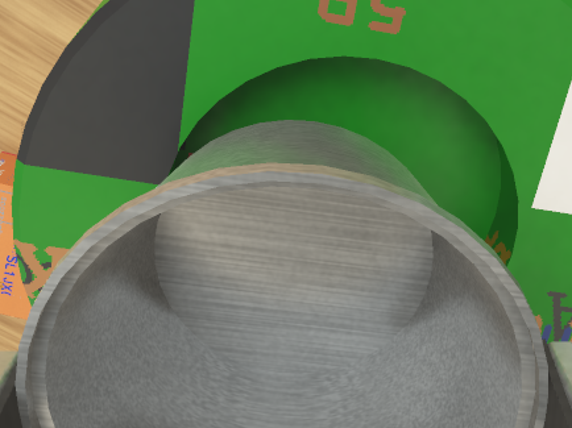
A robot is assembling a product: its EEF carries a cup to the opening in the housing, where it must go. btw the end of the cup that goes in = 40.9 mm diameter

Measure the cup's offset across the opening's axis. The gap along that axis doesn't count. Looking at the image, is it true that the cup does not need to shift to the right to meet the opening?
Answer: No

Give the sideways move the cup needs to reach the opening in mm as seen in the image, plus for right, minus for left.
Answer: +6.9 mm
